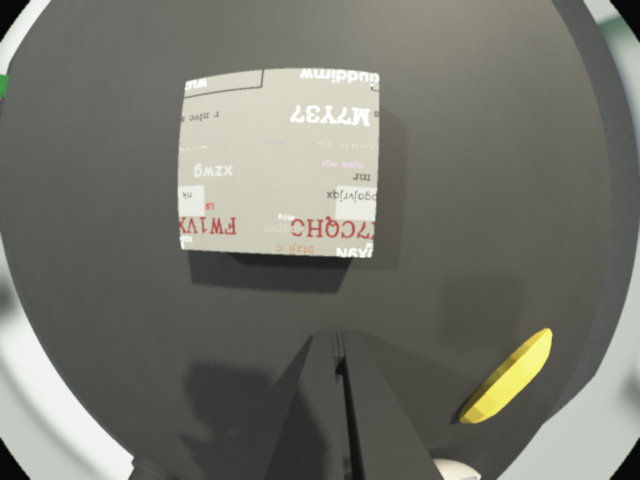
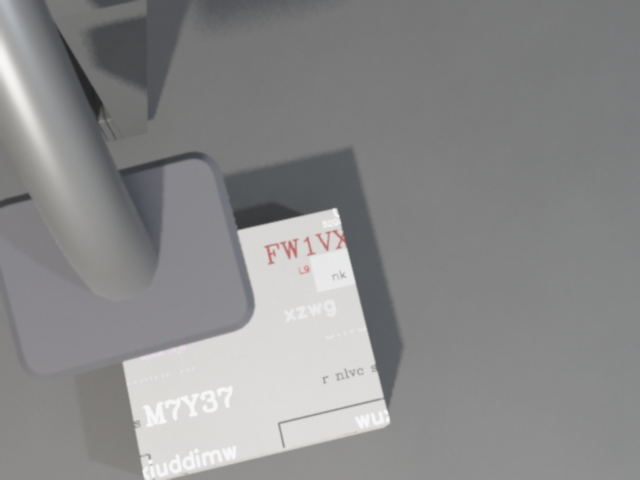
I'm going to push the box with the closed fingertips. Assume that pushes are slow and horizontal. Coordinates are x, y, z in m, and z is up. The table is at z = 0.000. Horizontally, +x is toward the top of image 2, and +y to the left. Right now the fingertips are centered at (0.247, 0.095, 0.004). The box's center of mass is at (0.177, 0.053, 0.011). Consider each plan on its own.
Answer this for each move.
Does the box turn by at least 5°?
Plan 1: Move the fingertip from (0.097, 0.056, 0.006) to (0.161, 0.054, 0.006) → No.
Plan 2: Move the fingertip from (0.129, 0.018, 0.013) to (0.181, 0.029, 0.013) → Yes.
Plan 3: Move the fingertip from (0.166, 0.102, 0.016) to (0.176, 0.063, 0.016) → No.
